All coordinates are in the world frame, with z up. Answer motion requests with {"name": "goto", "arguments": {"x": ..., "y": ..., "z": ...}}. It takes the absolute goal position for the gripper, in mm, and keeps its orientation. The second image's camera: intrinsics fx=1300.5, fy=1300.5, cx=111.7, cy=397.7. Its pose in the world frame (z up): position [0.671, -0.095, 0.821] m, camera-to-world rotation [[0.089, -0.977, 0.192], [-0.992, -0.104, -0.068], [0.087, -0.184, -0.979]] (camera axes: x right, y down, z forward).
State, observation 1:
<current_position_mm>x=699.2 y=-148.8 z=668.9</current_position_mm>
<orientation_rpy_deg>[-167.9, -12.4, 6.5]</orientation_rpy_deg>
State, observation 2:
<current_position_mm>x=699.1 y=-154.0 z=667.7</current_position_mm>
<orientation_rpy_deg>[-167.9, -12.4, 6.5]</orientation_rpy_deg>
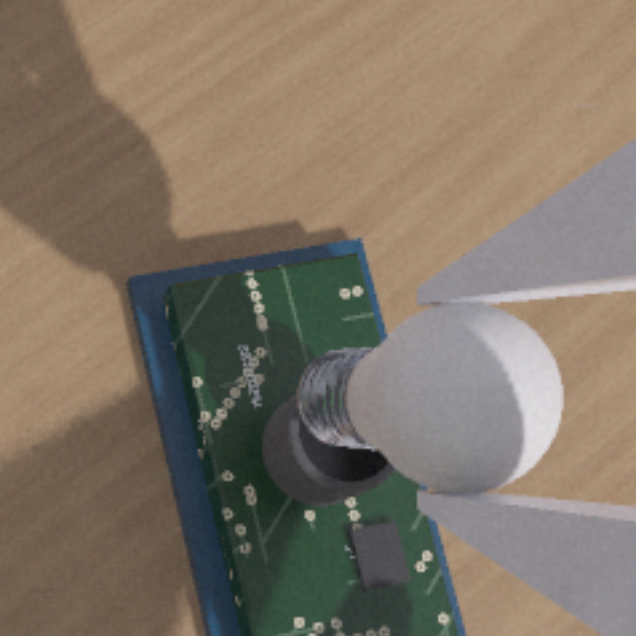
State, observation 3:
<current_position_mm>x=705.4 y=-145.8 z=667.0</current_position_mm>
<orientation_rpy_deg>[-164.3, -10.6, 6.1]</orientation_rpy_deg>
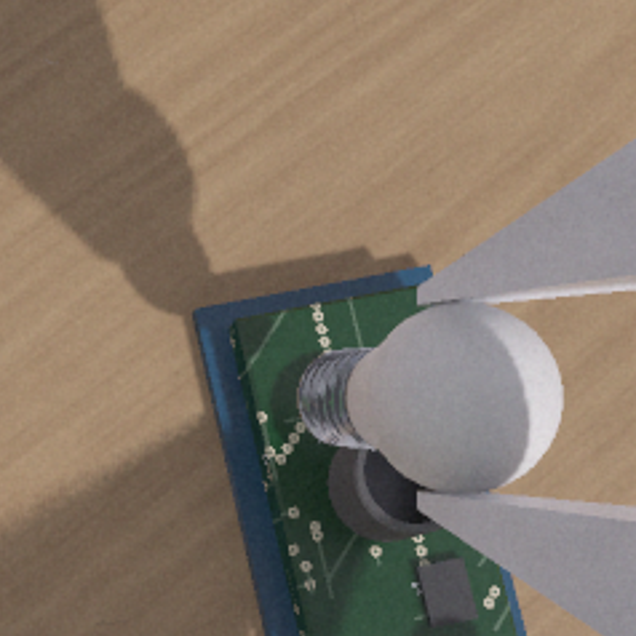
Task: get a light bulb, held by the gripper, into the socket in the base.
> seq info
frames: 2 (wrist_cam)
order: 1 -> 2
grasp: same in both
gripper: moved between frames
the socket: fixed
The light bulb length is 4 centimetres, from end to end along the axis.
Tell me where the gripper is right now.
x=705.4 y=-145.8 z=667.0
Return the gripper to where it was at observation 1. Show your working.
Now at x=705.4 y=-145.8 z=667.0
Move by x=-6.2 y=-3.0 z=1.9
x: 705.4 - 6.2 = 699.2
y: -145.8 - 3.0 = -148.8
z: 667.0 + 1.9 = 668.9
Answer: {"name": "goto", "arguments": {"x": 699.2, "y": -148.8, "z": 668.9}}
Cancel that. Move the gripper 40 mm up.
{"name": "goto", "arguments": {"x": 705.4, "y": -145.8, "z": 707.0}}
